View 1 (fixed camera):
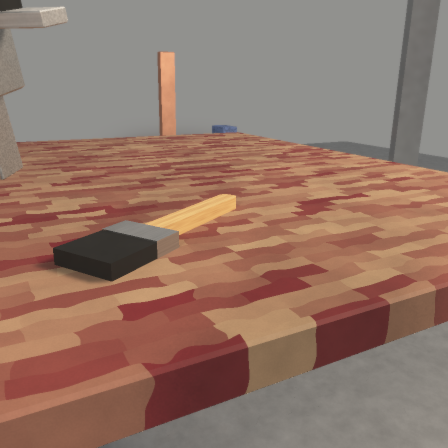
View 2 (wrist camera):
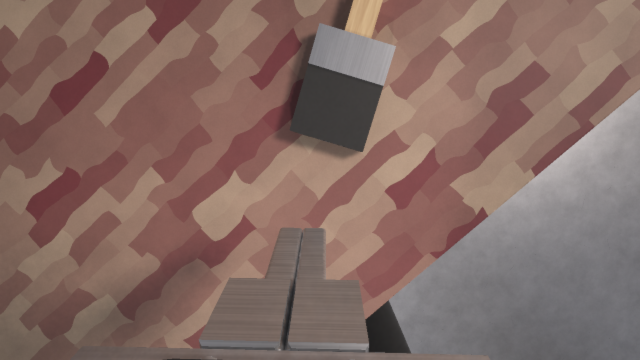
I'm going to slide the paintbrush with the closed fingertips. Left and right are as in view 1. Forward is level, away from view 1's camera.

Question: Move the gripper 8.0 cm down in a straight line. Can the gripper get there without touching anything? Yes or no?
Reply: No
